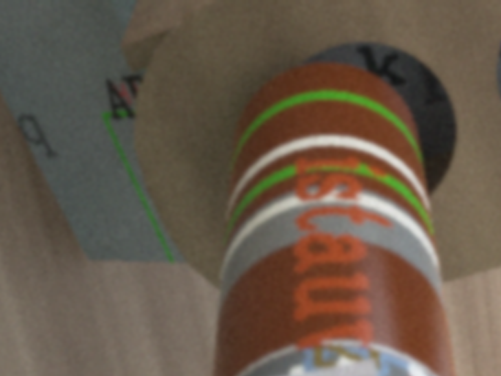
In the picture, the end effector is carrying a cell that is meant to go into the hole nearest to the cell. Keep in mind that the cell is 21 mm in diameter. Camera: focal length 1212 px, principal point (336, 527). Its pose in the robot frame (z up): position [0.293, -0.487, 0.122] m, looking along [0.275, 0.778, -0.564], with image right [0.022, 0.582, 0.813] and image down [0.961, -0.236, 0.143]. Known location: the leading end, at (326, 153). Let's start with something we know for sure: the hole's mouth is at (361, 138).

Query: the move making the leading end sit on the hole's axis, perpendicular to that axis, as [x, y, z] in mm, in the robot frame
[-0.5, 2.1, 3.5]
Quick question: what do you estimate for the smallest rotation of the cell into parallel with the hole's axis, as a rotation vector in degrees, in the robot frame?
[1, 0, -1]
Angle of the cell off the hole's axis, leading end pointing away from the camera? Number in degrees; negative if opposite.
-1
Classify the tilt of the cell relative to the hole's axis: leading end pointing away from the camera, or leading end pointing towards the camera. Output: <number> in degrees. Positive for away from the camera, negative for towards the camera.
-1
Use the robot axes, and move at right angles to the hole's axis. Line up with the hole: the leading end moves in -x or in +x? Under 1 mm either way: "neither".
neither
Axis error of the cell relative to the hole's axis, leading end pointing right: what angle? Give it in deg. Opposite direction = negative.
-1
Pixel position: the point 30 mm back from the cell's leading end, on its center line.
(330, 297)
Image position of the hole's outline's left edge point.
(267, 138)
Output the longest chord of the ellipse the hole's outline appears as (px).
190 px
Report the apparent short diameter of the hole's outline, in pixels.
181 px
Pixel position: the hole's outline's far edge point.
(361, 224)
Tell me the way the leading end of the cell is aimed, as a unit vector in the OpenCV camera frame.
[-0.02, -0.68, 0.73]
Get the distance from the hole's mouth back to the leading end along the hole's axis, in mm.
2.6 mm
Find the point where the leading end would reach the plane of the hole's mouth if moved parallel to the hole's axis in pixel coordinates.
(326, 143)
